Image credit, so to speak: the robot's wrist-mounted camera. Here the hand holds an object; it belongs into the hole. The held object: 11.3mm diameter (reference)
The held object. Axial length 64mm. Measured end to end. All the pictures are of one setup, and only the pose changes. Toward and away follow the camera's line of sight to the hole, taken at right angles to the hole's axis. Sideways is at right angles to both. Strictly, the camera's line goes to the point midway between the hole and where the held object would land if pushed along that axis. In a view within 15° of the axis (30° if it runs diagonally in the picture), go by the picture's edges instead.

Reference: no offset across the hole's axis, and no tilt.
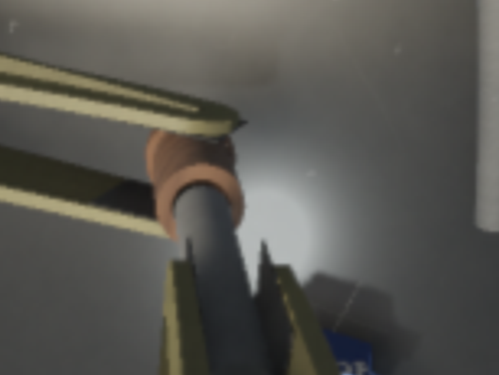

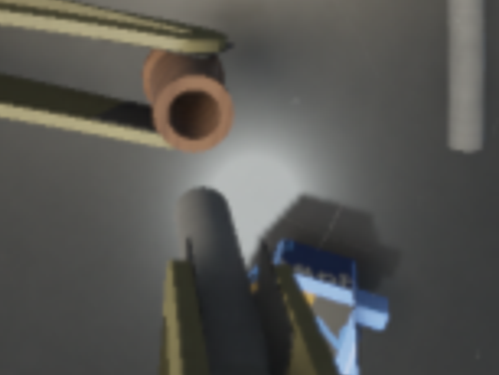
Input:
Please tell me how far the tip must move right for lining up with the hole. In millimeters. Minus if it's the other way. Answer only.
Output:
3.4
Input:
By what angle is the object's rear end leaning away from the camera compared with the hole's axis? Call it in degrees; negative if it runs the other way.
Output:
-2
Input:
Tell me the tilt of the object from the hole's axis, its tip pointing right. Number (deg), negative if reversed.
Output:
0

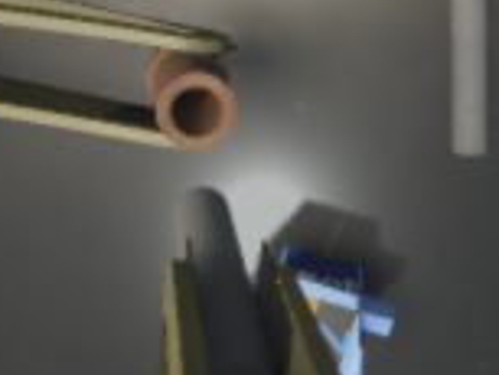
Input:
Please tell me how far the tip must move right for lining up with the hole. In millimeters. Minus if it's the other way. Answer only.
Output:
3.9
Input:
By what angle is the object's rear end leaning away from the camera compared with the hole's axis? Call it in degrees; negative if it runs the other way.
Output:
0
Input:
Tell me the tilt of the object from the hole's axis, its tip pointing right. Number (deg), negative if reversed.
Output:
0

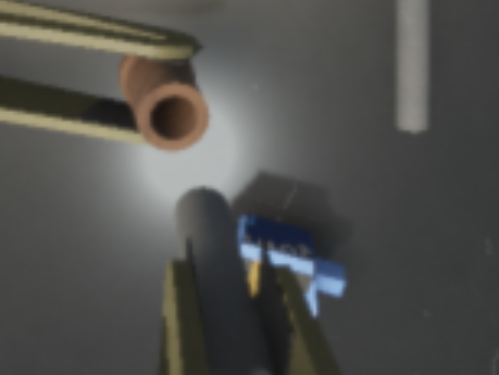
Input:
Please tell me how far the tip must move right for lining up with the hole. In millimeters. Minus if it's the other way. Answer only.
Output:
1.8
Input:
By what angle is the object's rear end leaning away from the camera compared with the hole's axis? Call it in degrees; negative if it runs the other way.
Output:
-7
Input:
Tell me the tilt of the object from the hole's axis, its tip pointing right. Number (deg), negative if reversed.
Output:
3
